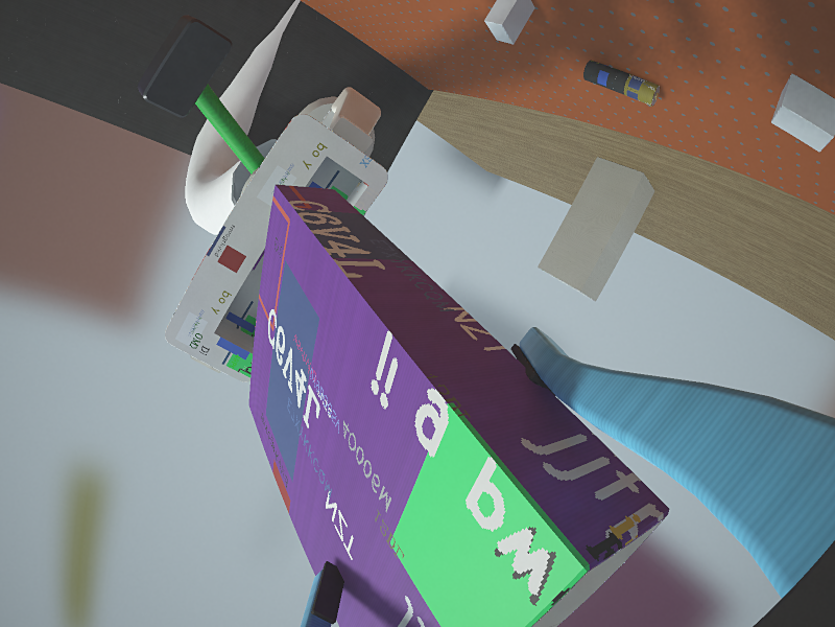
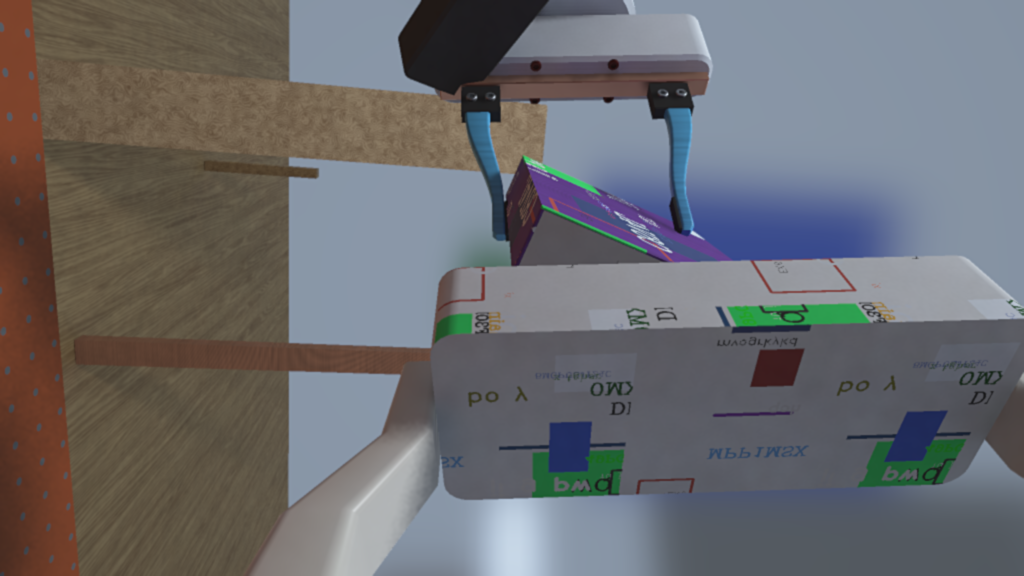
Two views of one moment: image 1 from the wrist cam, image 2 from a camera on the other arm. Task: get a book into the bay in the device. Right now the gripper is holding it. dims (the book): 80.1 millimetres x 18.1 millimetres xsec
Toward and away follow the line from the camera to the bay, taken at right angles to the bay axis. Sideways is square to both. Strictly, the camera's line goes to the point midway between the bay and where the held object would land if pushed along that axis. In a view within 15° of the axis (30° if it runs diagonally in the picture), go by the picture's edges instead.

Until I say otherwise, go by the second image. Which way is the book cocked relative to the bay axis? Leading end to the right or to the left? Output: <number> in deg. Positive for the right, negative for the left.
7

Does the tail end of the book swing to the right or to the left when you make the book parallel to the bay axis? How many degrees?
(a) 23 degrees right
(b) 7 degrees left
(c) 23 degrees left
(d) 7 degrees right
d

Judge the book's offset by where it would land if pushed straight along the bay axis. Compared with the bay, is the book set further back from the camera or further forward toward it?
Further back

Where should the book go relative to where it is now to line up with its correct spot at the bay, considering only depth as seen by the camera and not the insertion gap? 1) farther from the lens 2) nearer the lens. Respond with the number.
2

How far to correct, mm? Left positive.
4 mm

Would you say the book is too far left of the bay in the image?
No

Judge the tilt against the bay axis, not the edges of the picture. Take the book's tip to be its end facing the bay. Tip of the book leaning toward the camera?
Yes

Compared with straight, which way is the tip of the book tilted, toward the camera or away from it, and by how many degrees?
Toward the camera, 16°

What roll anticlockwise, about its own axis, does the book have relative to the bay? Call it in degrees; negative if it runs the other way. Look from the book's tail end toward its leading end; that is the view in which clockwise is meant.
25

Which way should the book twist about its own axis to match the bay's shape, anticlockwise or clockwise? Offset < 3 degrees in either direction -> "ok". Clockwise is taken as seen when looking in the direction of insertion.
Clockwise

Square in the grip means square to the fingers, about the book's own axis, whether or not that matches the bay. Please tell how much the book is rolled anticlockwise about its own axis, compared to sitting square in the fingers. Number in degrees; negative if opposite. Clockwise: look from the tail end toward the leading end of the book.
25
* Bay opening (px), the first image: (286, 261)
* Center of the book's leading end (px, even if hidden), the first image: (284, 307)
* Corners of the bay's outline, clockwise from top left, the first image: (326, 156), (368, 185), (254, 355), (213, 333)
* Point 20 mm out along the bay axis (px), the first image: (286, 278)
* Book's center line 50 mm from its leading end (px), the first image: (339, 412)
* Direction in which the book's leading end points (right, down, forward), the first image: [-0.48, -0.52, 0.71]
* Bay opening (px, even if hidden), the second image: (676, 370)
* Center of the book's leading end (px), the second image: (671, 300)
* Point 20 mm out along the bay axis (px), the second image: (656, 313)
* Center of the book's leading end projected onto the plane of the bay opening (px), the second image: (702, 379)
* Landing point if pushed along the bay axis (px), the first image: (284, 277)
